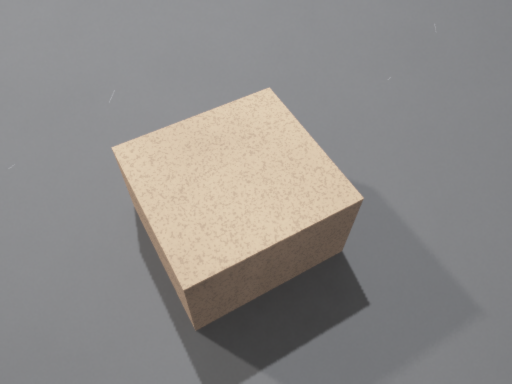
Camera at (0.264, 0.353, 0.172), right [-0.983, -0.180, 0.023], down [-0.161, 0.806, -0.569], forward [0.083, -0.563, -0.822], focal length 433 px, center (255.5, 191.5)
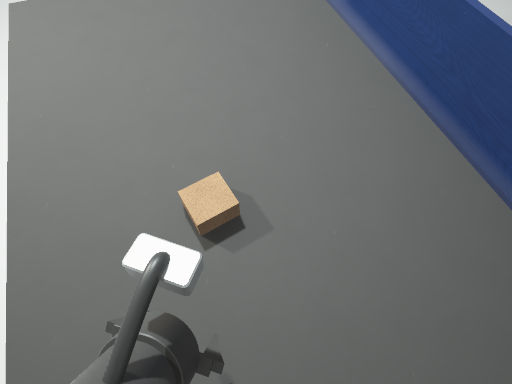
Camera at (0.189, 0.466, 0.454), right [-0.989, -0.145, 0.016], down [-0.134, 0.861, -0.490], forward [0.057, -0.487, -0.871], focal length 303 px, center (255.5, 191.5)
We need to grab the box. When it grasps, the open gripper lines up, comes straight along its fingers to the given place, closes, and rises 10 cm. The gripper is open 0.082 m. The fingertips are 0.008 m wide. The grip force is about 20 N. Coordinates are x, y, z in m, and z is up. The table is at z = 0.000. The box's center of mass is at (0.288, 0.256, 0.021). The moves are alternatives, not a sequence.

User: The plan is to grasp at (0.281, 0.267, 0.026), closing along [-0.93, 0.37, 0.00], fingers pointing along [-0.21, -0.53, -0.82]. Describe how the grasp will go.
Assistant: A finger hits the box on the way in.

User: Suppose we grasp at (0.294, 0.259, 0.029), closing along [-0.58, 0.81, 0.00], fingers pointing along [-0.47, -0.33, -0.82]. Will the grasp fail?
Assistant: No

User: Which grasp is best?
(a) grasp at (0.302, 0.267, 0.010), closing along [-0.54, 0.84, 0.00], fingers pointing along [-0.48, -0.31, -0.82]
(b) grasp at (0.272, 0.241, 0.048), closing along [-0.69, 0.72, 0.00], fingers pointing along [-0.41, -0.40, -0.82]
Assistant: (a)

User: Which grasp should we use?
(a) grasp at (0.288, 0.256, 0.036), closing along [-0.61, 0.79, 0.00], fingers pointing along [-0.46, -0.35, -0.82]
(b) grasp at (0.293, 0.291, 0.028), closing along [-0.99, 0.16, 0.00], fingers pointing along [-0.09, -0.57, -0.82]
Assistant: (a)

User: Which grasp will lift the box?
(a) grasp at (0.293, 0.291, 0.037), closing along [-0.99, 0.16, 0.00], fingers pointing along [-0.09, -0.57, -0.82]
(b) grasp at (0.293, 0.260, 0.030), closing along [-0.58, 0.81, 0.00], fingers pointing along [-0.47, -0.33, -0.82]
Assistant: (b)

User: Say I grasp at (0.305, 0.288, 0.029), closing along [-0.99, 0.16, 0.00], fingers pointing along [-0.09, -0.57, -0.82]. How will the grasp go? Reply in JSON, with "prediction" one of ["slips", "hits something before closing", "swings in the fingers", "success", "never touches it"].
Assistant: {"prediction": "slips"}

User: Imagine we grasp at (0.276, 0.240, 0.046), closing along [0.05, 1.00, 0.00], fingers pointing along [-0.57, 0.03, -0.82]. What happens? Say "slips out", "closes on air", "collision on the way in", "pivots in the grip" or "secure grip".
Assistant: closes on air

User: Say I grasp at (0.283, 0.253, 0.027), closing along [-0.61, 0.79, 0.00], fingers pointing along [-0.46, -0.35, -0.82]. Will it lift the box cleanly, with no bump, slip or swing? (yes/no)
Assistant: yes

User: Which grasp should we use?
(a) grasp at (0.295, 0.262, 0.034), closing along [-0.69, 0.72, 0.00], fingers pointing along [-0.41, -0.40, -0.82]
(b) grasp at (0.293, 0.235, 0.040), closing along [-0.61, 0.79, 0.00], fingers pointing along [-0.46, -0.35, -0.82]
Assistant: (a)
